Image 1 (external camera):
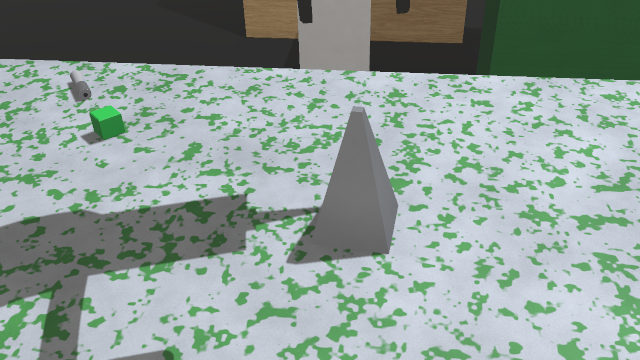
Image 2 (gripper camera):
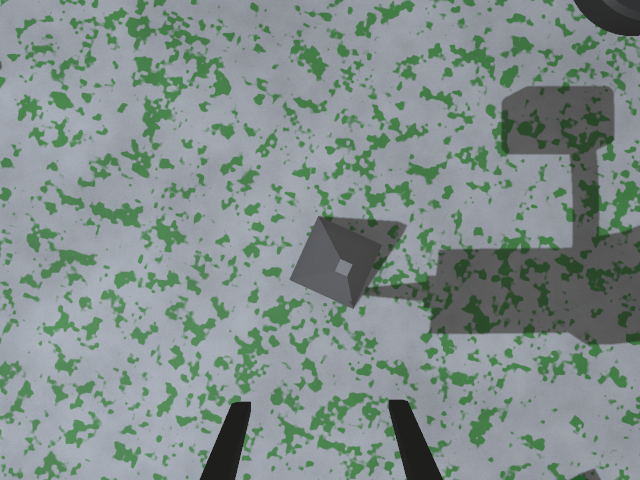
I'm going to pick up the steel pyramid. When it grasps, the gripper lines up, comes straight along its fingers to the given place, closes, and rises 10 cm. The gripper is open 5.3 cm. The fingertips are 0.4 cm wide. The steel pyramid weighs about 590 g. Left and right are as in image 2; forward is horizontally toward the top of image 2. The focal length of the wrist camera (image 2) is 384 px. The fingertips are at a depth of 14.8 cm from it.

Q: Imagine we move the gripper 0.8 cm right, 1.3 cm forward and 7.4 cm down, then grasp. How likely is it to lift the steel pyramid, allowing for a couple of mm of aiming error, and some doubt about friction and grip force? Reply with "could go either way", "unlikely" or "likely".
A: unlikely

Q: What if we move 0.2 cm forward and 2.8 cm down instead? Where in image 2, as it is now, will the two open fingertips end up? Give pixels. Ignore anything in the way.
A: (261, 375) and (377, 374)
